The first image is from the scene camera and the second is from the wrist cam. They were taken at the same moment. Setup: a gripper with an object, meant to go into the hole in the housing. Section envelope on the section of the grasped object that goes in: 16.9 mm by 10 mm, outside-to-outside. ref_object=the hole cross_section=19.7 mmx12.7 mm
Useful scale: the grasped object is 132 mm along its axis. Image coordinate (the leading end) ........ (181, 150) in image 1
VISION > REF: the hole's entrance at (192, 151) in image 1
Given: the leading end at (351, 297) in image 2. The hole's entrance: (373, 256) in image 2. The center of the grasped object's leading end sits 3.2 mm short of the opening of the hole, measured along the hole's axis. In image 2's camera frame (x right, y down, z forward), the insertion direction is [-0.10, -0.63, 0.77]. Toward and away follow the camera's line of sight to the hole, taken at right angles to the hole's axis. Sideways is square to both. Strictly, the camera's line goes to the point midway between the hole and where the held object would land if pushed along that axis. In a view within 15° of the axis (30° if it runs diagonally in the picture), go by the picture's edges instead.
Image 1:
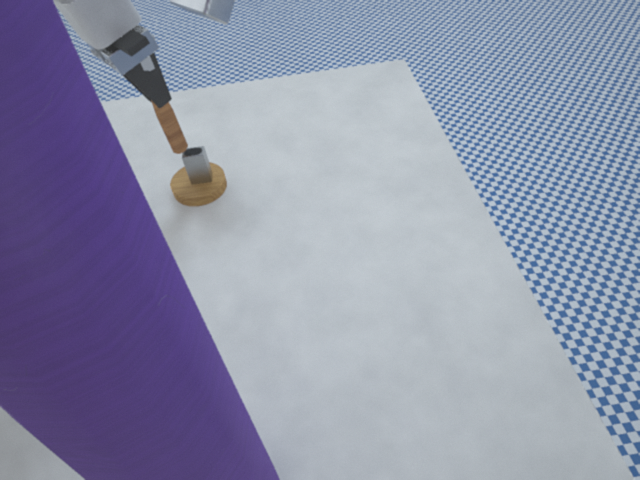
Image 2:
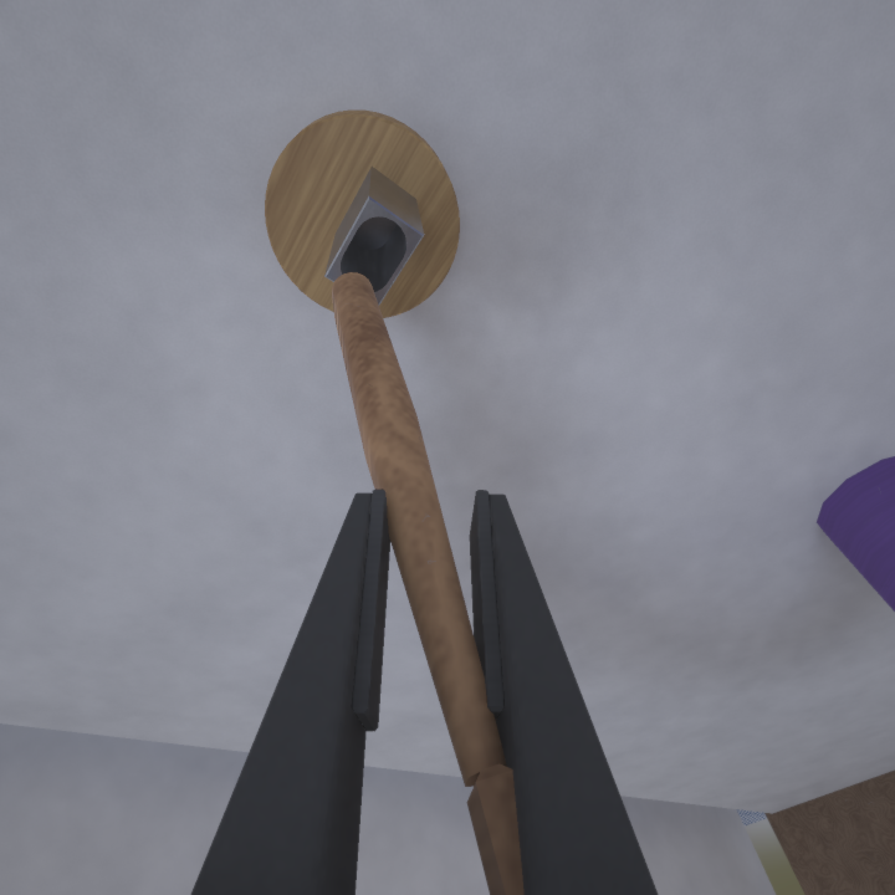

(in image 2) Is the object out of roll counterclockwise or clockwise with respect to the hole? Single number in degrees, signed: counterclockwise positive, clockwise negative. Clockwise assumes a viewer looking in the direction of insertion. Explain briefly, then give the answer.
Across its leading end, its midline runs from (339, 298) to (363, 296)
Matched to the hole, that would run from (340, 291) to (361, 302)
So it's rolled about 34° counterclockwise
Answer: 34

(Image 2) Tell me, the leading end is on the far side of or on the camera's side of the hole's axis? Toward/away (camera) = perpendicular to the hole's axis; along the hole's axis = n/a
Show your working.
Image 2: leading end at (351, 297), hole at (373, 256)
Image 1: leading end at (181, 150), hole at (192, 151)
Let g be the gap along the axis, d the offset away from image 2's camera, and s the offset to the right in image 2
s ≈ -4.5 mm
In image 2 it looks 10.2 mm out along the axis: 0.31 g + 0.95 d + 0.05 s = 10.2
In image 1 it looks 4.2 mm out along the axis: 0.81 g - 0.1 d - 0.58 s = 4.2
Solving: g = 3.2 mm, d = 9.9 mm
Answer: far side

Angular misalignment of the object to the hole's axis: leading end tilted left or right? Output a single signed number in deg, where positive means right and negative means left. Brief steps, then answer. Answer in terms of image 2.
Leading end at (351, 297)
50 mm back along its center line: (388, 428)
If it were straight, that would be at (336, 409)
The difference has a component of 53.3 px right
At about 5.62 px/mm, that's 53.3 / 5.62 = 9.5 mm
Its rear end leans asin(9.5 / 50) = 11° that way, so its leading end points left
Answer: -11

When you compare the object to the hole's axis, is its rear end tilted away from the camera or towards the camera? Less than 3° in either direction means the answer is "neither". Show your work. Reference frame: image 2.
Leading end at (351, 297)
50 mm back along its center line: (388, 428)
If it were straight, that would be at (336, 409)
The difference has a component of 17.6 px away from the camera
At about 4.48 px/mm, that's 17.6 / 4.48 = 3.9 mm
Its rear end leans asin(3.9 / 50) = 4° that way, so its leading end points towards the camera
Answer: away

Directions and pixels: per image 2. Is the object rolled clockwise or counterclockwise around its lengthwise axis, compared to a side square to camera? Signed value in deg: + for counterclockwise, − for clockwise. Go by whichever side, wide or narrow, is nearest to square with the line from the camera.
-9
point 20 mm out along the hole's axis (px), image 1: (187, 135)
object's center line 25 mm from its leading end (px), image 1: (174, 134)
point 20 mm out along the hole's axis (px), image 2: (372, 287)
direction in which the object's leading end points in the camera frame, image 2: [-0.27, -0.70, 0.67]
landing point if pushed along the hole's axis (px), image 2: (351, 292)
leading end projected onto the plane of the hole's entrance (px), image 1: (182, 153)

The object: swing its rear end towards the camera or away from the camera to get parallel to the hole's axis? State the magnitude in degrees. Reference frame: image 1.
12° away
